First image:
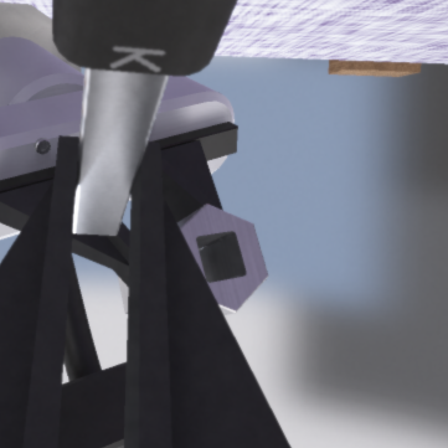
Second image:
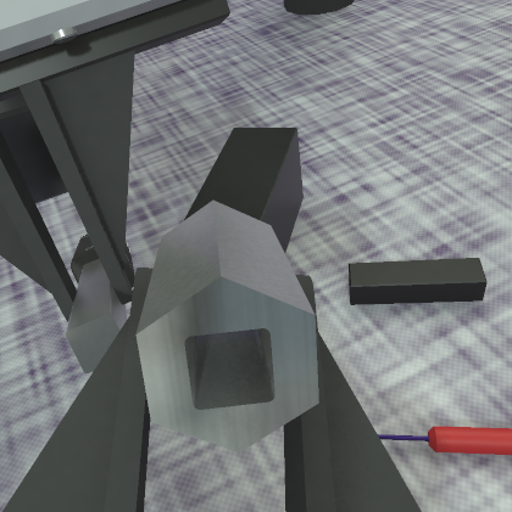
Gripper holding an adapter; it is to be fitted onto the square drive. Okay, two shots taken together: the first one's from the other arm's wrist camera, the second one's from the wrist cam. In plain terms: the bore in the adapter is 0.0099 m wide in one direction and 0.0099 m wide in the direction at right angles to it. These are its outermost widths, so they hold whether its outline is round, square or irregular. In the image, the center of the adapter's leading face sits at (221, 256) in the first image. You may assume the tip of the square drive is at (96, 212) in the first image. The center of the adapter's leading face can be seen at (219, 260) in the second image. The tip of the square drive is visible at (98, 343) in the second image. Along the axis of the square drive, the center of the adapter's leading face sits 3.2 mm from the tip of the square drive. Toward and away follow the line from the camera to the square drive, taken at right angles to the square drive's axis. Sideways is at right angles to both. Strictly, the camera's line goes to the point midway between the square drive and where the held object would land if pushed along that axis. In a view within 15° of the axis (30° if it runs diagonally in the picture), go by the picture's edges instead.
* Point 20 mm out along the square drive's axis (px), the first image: (90, 240)
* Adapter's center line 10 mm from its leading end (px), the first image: (201, 264)
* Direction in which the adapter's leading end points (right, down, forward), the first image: [0.30, -0.39, -0.87]
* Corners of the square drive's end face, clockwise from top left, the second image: (64, 332), (111, 312), (131, 354), (85, 374)
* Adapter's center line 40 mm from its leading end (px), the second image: (230, 365)
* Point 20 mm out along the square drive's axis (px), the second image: (95, 387)
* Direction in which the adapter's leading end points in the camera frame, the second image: [-0.07, -0.33, 0.94]
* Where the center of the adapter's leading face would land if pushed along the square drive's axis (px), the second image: (216, 257)
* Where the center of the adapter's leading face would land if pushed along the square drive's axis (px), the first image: (225, 252)

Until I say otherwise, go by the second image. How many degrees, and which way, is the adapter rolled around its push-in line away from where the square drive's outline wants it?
14° clockwise.

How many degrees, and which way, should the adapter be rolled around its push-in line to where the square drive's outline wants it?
14° counterclockwise.

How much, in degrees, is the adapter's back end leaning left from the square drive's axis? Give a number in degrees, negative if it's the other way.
11

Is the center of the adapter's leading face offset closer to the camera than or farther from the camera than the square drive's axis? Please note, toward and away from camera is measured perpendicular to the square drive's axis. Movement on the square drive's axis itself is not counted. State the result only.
Closer

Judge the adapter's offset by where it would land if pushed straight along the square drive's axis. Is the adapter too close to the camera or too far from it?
Too close

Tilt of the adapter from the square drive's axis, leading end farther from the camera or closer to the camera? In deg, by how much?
Closer, 4°

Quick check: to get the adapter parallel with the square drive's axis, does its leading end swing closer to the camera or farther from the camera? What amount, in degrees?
Farther, 4°

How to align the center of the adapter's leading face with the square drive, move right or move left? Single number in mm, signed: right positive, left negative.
-26.6

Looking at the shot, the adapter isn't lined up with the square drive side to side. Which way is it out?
Right

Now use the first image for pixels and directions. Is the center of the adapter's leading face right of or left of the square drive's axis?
Right

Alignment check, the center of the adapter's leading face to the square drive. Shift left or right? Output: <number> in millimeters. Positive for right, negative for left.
-27.5
